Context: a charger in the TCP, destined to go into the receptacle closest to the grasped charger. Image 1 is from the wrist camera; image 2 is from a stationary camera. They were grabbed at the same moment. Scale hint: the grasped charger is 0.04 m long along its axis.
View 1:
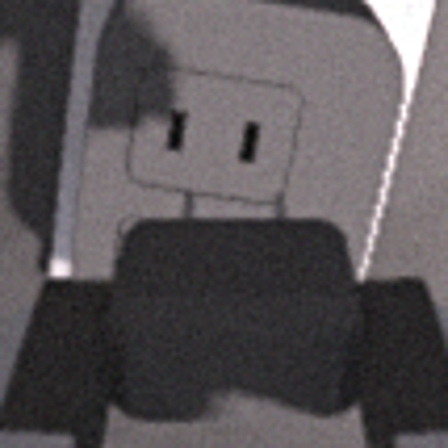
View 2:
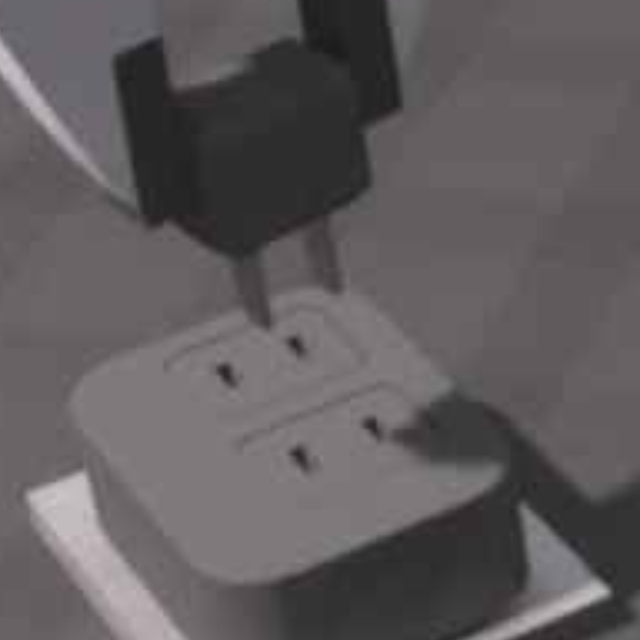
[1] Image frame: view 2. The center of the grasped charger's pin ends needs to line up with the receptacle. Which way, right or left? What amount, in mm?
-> 3.3 mm right
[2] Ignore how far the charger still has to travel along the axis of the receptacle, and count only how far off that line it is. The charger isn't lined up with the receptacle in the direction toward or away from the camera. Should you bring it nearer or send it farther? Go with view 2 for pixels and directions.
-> Farther
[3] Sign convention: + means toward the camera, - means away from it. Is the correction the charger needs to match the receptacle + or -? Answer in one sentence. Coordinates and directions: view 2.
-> The correction is -.
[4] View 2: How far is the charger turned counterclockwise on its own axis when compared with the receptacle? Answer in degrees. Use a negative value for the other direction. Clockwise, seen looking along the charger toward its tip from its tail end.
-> 10
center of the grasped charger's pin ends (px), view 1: (234, 211)
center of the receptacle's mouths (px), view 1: (213, 137)
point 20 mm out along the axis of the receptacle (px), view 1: (210, 187)
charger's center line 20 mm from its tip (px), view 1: (234, 282)
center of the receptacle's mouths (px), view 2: (341, 444)
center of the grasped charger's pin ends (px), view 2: (293, 306)
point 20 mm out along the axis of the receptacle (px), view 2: (321, 339)
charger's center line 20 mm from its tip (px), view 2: (271, 194)
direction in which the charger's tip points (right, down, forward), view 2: [0.07, 0.81, 0.59]
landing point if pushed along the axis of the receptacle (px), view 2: (322, 454)
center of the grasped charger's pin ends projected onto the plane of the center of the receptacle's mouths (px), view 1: (234, 137)
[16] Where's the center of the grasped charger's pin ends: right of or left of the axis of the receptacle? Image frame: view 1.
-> right
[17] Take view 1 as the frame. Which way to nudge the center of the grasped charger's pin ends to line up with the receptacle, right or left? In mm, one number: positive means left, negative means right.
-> 3.6
